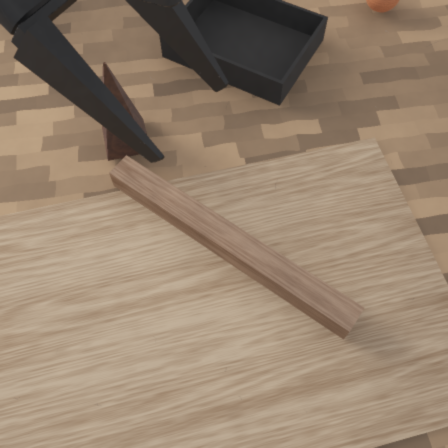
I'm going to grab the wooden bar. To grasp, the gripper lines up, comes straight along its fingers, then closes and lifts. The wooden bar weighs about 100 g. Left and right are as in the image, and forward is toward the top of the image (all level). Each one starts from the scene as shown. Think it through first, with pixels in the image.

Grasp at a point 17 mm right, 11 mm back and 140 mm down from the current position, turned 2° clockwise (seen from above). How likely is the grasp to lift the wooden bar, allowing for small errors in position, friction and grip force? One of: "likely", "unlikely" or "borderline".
Open fingertips: (195, 260) and (241, 204)
Their height above the table: 20 mm
Way in: clear.
The fingers overlap it by 16 mm from their tips.
Width at the pads: 25 mm
Once gripped, the pads press on it head-on.
Weight: about 100 g
Center of mass: (227, 241)
The pads can hold that.
Answer: likely

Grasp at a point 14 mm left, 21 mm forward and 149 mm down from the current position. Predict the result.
Open fingertips: (165, 234) and (208, 180)
Their height above the table: 12 mm
Way in: a finger hits the pyramid at (103, 62).
Answer: A finger hits the pyramid on the way in.

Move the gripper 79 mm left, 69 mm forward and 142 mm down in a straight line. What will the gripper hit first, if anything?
Path of the gripper's tip: (192, 123) to (124, 162)
Height above the table: 160 mm to 18 mm
After 108 mm, a finger hits the pyramid at (105, 63).
Answer: The pyramid

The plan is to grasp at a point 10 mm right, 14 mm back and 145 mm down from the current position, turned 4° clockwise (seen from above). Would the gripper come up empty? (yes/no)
Open fingertips: (186, 266) and (234, 211)
Their height above the table: 15 mm
Way in: clear.
The fingers overlap it by 24 mm from their tips.
Width at the pads: 26 mm
Once gripped, the pads press on it head-on.
Weight: about 100 g
Center of mass: (227, 241)
The pads can hold that.
Answer: no

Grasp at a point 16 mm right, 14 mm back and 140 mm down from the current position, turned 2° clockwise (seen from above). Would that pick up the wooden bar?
Open fingertips: (194, 263) and (240, 207)
Their height above the table: 21 mm
Way in: clear.
The fingers overlap it by 15 mm from their tips.
Width at the pads: 25 mm
Once gripped, the pads press on it head-on.
Weight: about 100 g
Center of mass: (227, 241)
The pads can hold that.
Answer: Yes.

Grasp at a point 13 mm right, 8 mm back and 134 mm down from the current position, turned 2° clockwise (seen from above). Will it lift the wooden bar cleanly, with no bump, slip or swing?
Open fingertips: (190, 255) and (237, 198)
Their height above the table: 26 mm
Way in: clear.
The fingers overlap it by 7 mm from their tips.
Width at the pads: 25 mm
Once gripped, the pads press on it head-on.
Weight: about 100 g
Center of mass: (227, 241)
The pads can hold that.
Answer: Yes

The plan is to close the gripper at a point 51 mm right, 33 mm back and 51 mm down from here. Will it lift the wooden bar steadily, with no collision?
Open fingertips: (236, 239) and (287, 169)
Their height above the table: 110 mm
Way in: clear.
Between the pads: nothing. They close 103 mm to the side of it.
Answer: No.
